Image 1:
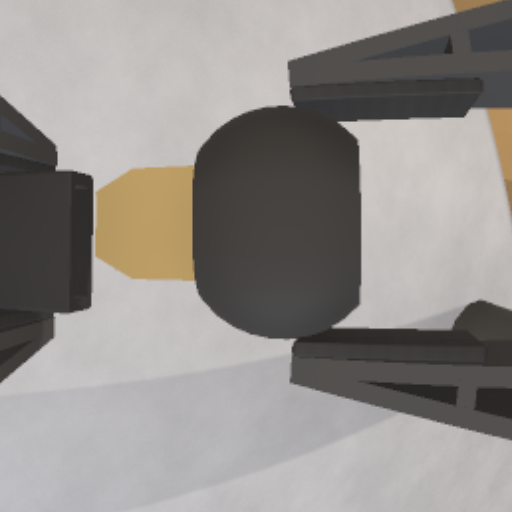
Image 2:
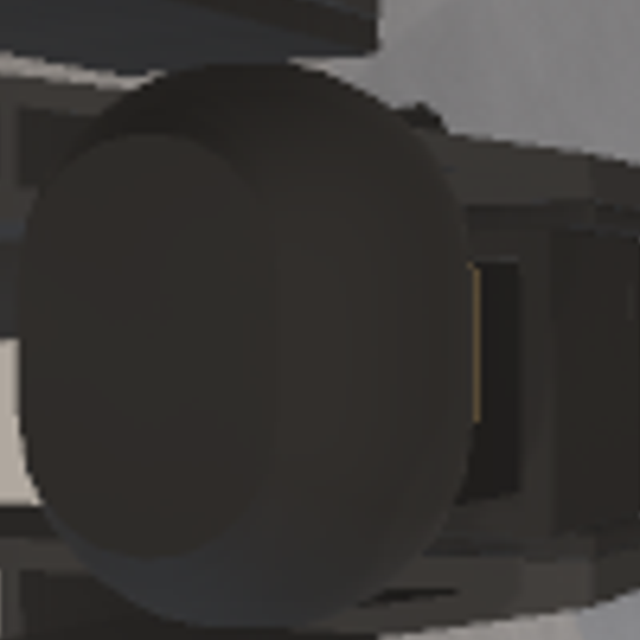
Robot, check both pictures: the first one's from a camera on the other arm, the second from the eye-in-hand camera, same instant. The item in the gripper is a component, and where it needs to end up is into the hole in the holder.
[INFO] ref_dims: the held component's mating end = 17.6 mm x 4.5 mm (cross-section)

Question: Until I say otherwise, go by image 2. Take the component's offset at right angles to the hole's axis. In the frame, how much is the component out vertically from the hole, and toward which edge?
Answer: 3.0 mm, toward the top edge
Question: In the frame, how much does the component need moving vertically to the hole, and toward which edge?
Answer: 3.0 mm, toward the bottom edge
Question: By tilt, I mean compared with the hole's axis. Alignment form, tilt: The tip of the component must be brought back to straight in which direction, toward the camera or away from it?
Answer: The tip must be brought back 2° away from the camera.
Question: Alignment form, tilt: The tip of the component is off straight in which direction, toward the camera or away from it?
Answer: The tip is off straight by 2° toward the camera.
